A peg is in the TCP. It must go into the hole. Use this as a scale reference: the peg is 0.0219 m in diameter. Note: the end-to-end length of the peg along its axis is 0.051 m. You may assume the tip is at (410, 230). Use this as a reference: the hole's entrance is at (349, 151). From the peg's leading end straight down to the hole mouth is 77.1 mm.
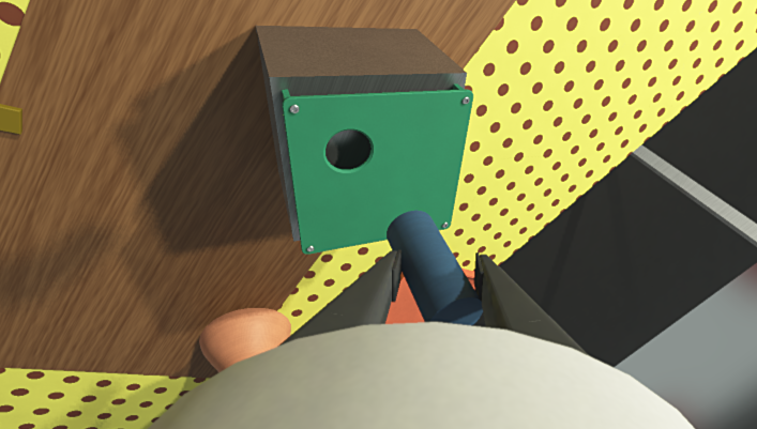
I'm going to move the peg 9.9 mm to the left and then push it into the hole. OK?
Yes. It's already straight, so go ahead.
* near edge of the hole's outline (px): (339, 133)
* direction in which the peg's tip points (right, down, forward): [-0.39, -0.63, 0.67]
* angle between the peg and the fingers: 35°
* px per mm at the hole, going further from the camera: 1.5
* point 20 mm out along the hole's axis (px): (357, 170)
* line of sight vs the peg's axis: 46°
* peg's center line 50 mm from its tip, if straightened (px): (455, 317)
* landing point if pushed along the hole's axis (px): (365, 144)
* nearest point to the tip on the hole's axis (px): (389, 239)
